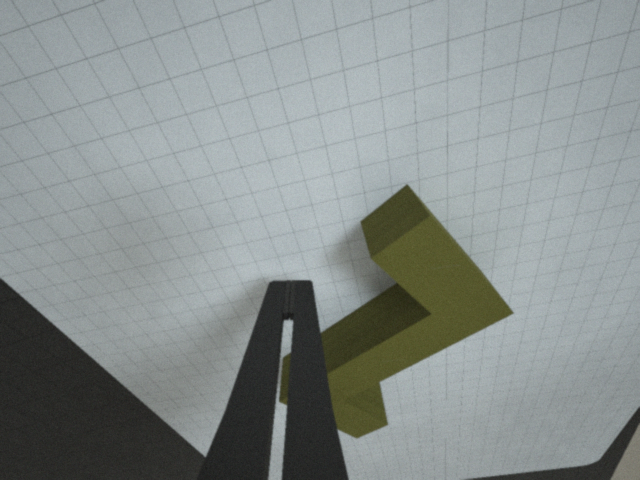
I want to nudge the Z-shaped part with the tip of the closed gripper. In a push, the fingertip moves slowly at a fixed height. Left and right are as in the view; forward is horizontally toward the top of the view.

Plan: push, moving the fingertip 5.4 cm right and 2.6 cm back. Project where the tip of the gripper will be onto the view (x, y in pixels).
[413, 324]

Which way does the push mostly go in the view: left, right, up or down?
right

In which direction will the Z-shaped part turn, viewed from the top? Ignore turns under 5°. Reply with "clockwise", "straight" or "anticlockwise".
clockwise

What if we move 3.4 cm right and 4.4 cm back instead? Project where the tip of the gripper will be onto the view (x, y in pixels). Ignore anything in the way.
[366, 350]
